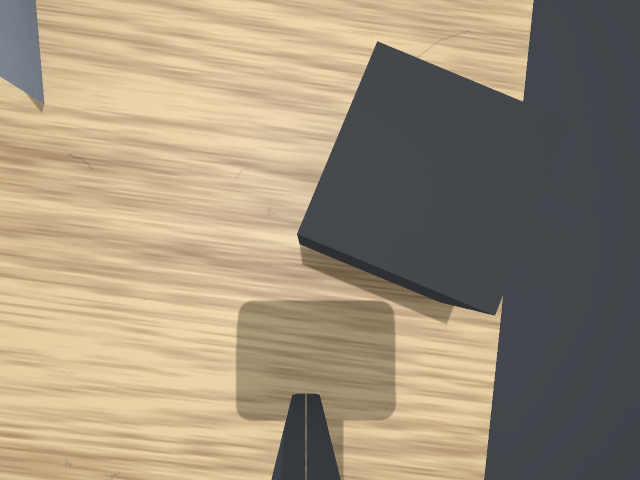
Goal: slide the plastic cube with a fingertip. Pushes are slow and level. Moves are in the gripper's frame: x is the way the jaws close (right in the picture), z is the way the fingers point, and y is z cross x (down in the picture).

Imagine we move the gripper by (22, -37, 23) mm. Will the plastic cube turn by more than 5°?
No

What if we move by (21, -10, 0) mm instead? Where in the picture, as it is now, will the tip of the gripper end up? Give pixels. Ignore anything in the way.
(385, 372)

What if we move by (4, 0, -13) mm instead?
(322, 441)
